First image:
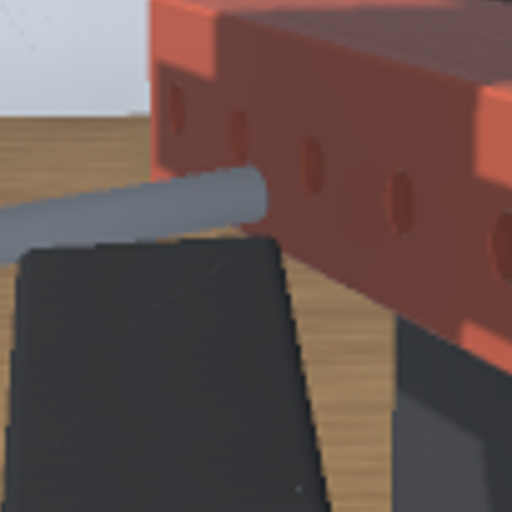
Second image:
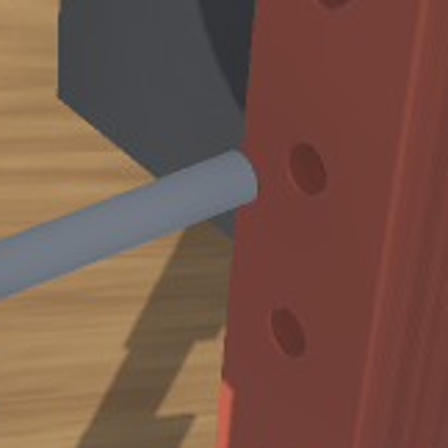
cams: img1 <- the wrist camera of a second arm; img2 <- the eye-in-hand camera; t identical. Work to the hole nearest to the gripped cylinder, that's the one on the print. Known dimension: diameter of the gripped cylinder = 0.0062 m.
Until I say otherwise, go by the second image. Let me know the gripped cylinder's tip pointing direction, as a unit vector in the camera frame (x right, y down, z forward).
[0.92, -0.32, 0.24]

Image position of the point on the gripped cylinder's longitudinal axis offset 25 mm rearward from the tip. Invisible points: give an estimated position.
(52, 248)

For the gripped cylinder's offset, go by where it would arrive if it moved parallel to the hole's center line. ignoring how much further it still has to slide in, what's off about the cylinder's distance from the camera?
it's too far

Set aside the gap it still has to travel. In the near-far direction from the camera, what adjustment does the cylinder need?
Move it nearer the camera.

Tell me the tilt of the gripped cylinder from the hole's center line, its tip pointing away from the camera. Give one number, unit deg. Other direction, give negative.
-7

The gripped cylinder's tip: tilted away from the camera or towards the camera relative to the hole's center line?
towards

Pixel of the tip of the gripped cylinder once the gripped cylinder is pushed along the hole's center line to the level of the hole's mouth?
(290, 159)

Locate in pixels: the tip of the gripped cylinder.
(244, 174)

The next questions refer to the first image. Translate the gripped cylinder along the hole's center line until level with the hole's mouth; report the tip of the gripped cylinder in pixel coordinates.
(311, 189)

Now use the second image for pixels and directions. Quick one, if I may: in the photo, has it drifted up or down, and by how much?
Up, 1.6 mm

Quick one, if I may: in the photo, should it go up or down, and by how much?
Down, 1.6 mm

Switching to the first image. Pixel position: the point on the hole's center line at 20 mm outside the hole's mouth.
(144, 177)

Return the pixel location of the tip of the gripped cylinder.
(256, 192)

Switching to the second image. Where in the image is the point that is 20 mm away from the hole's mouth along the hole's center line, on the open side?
(161, 217)

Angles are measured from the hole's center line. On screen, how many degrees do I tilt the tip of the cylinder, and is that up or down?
3°, down

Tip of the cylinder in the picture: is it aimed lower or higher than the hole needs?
higher

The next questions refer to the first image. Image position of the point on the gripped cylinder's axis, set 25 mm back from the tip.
(52, 227)

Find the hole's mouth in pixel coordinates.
(311, 166)

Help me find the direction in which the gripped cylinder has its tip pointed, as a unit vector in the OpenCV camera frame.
[0.90, -0.21, 0.39]

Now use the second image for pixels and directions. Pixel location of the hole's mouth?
(305, 169)

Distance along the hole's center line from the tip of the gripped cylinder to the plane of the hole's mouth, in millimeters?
6.7 mm
